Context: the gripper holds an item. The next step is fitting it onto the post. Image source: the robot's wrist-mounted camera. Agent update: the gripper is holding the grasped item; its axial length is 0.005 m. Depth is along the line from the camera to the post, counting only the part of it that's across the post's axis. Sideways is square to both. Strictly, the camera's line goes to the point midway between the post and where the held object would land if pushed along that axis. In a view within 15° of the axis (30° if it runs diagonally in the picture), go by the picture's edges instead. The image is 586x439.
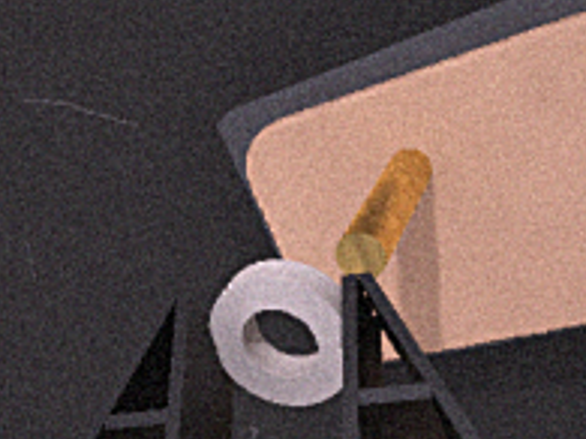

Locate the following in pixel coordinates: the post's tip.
(360, 257)
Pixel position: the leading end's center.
(292, 324)
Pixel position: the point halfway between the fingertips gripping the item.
(282, 313)
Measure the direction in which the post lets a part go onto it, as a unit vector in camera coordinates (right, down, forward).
[0.32, -0.54, 0.78]
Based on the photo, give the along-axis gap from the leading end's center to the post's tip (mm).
29.1 mm
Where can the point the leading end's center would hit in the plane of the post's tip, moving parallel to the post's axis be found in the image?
(355, 222)
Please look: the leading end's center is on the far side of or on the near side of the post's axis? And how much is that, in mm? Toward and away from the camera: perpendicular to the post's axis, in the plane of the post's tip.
near side, 4.7 mm
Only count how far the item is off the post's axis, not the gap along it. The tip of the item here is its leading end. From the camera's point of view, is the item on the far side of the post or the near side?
The near side
